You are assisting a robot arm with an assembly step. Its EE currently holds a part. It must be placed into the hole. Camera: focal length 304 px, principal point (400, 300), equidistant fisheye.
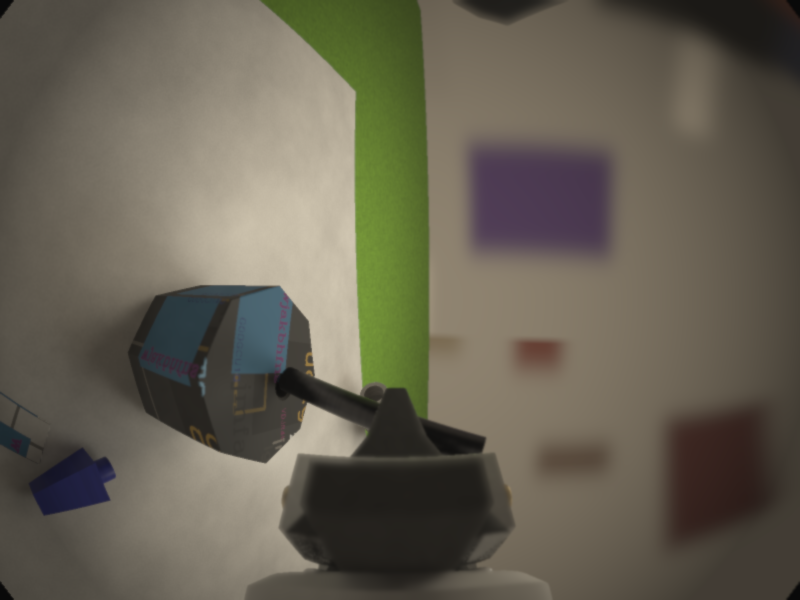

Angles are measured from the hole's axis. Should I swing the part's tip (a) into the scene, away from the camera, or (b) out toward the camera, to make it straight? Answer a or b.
b
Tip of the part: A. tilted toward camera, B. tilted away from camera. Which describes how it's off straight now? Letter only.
B
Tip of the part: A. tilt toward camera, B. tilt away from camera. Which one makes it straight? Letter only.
A
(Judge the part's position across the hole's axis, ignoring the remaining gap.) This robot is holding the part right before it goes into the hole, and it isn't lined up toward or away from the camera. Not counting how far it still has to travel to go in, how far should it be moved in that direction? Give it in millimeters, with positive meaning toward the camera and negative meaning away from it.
-3.8 mm
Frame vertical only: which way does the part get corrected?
Toward the bottom
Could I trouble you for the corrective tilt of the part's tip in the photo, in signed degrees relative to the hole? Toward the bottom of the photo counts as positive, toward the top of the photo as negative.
+12°
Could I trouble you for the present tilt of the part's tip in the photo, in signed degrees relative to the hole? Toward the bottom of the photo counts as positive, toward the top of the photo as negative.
-12°
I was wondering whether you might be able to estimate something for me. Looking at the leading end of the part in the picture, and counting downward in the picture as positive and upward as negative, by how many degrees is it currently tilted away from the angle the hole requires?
-12°
